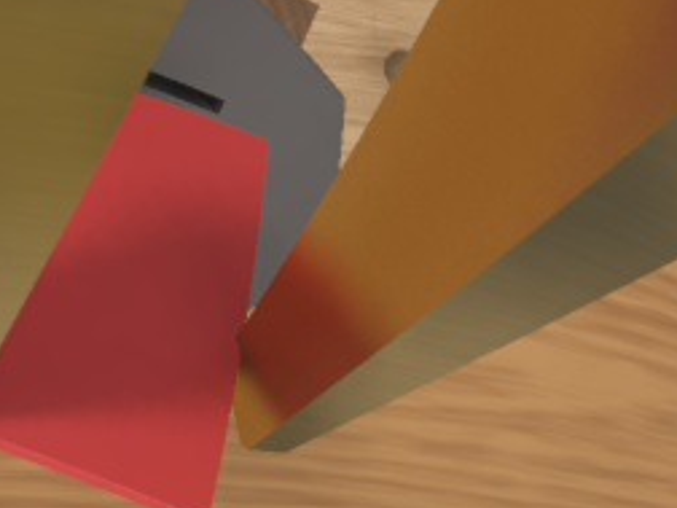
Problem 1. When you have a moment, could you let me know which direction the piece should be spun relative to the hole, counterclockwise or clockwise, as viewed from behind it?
Clockwise

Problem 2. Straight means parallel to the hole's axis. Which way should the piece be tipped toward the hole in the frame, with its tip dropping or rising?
dropping

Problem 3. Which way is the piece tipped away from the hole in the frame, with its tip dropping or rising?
rising

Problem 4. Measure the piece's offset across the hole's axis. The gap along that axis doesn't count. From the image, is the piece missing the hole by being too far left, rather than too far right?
No

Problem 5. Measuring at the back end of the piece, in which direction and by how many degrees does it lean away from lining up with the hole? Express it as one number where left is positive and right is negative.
+20°

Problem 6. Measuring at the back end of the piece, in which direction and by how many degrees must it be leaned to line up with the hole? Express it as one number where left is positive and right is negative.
-20°
